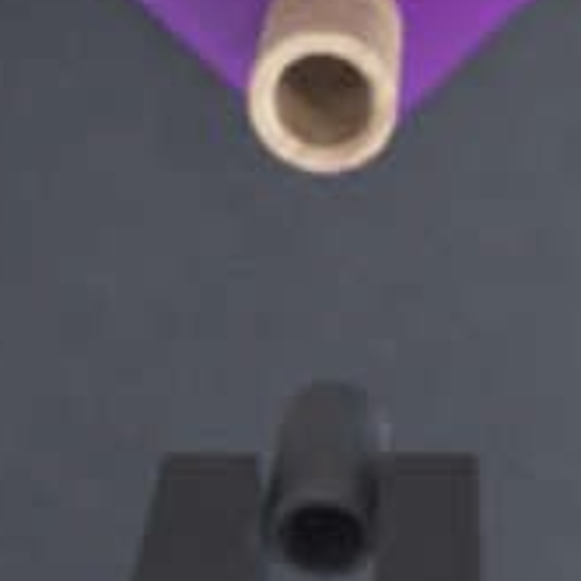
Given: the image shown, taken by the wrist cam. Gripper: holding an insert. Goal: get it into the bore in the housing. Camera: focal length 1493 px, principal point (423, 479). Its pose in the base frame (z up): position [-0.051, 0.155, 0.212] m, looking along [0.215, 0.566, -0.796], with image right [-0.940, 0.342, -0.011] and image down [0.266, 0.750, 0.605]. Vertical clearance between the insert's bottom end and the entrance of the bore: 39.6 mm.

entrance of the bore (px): (322, 104)
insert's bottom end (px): (333, 425)
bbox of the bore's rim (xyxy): [271, 55, 372, 151]
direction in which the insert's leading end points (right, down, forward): [0.02, -0.65, 0.76]
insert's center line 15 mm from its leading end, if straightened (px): (325, 504)
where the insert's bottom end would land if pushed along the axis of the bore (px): (350, 260)
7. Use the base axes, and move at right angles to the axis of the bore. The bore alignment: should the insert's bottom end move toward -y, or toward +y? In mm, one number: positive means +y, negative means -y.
-22
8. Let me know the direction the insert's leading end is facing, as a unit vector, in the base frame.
[-0.03, -0.05, -1.00]
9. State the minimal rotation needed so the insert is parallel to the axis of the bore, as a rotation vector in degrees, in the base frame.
[3, -2, 0]
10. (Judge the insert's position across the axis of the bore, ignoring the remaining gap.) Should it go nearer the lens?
Yes
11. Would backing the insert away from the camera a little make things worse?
Yes
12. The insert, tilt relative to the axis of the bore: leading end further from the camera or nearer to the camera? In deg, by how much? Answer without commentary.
nearer, 3°
